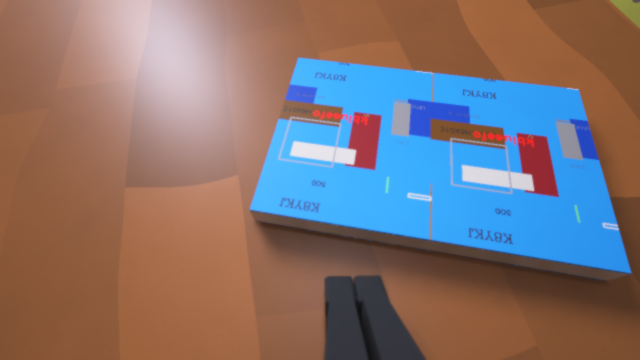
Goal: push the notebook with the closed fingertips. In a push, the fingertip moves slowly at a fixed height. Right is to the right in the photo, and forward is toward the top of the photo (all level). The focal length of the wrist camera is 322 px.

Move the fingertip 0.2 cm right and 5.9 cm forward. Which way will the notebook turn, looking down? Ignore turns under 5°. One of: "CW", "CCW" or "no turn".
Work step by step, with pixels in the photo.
The push goes from [352, 294] to [351, 156].
In the photo, it goes mostly up.
The center of mass is at [427, 151].
The push's line passes left of the center of mass.
Pushing up, left of the center of mass, turns it clockwise.
Answer: CW
